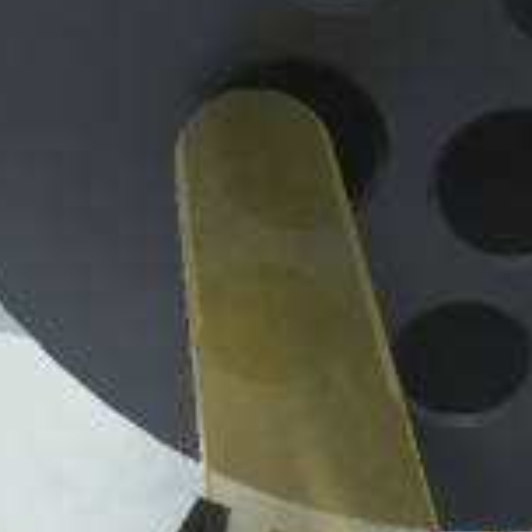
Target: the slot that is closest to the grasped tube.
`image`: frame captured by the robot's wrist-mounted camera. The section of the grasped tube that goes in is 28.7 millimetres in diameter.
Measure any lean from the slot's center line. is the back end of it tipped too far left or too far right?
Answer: right
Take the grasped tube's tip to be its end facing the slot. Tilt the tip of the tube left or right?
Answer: Right
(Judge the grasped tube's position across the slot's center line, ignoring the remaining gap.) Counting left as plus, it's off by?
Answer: 7.2 mm
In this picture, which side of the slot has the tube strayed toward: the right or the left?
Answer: It has strayed toward the left.
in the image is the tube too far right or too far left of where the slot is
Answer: too far left
